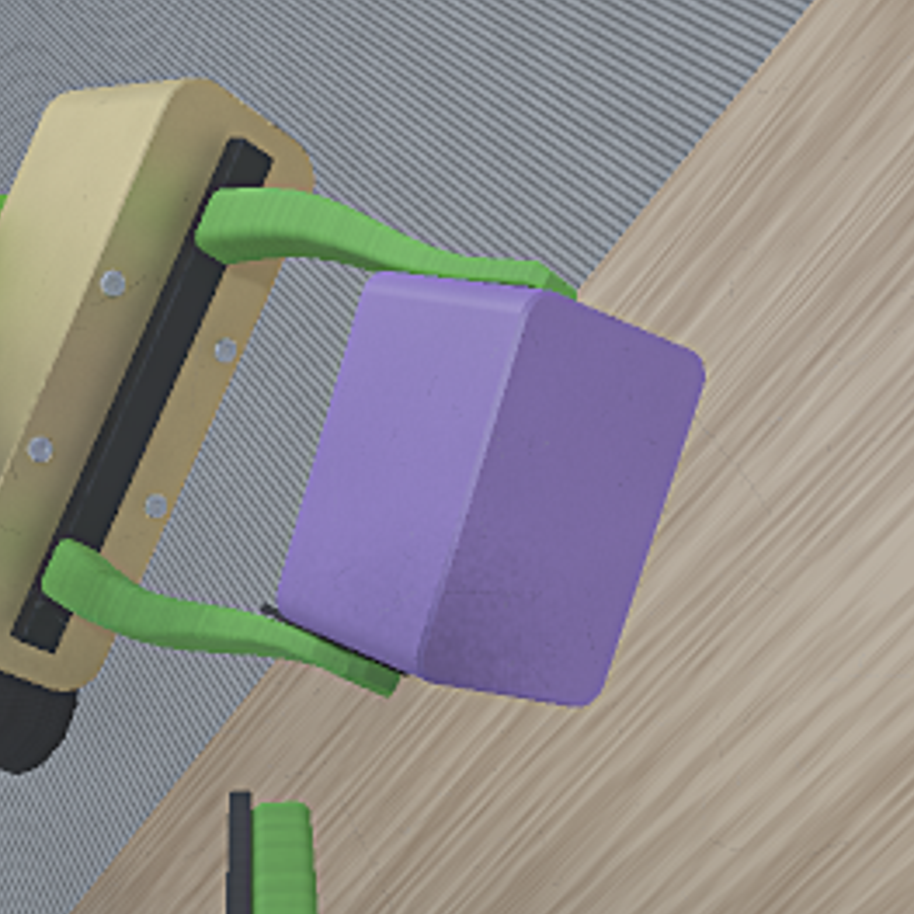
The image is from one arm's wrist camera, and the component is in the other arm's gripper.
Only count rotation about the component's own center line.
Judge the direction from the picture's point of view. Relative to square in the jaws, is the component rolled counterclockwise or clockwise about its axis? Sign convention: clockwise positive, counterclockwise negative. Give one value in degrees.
-11
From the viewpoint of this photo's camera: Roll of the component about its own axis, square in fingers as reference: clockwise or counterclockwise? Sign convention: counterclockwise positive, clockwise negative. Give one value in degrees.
11
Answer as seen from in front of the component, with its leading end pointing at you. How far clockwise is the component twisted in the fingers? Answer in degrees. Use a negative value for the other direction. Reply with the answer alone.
-11
